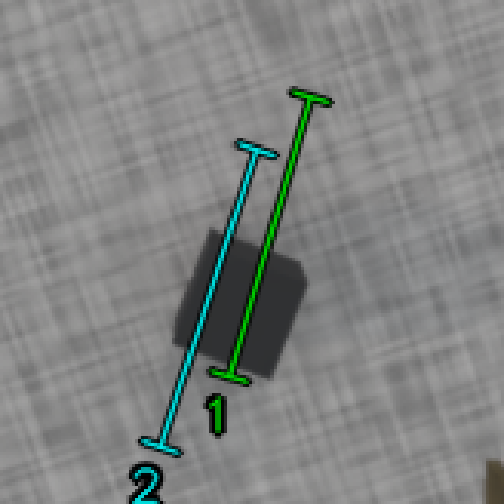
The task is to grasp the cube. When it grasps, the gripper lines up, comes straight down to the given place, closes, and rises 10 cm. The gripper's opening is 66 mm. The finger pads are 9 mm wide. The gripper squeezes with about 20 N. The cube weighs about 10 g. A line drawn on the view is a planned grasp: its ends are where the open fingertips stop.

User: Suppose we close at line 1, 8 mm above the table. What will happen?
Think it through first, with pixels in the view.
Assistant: Open fingertips: (229, 376) and (310, 97)
Way in: clear.
The fingers overlap it by 15 mm from their tips.
Width at the pads: 22 mm
Once gripped, the pads press on it about 5° from head-on.
Weight: about 10 g
Center of mass: (239, 301), 3 mm horizontally from the middle of where it's gripped
The pads can hold that.
Answer: It's held firmly, and lifts cleanly.
